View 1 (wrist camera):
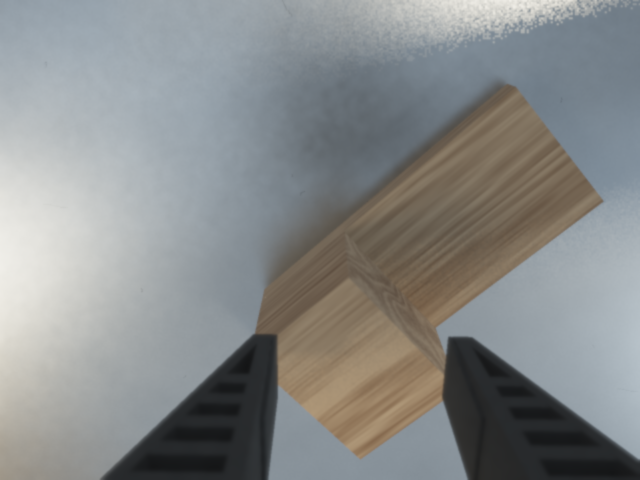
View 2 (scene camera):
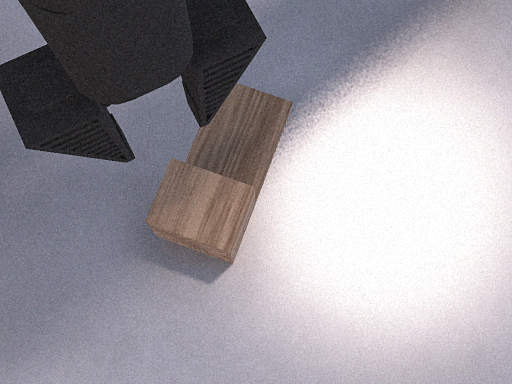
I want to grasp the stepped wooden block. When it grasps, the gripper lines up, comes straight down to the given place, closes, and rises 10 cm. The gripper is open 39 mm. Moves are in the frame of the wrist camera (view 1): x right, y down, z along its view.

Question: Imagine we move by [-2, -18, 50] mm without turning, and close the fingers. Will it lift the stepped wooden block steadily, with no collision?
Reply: No
